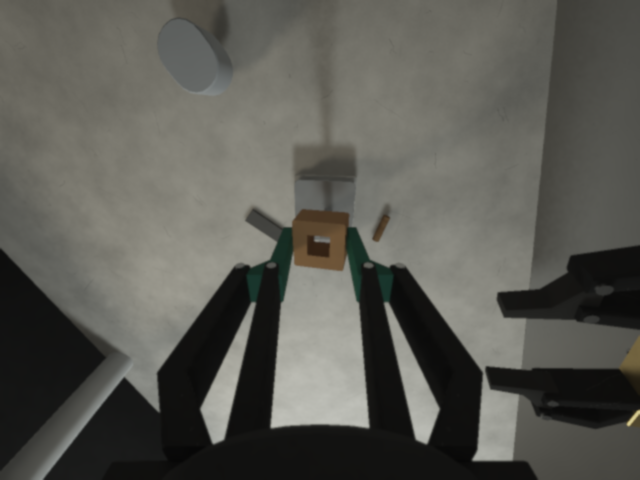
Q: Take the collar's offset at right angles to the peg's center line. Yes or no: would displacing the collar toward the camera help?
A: No

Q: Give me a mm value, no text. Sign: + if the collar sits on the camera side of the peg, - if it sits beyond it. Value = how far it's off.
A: 13.3

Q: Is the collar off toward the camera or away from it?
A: toward

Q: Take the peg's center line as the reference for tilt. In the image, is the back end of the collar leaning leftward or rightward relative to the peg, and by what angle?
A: Leftward, 8°

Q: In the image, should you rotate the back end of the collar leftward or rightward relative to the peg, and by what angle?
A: Rightward, 8°

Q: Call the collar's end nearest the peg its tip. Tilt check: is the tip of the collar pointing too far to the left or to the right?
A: right
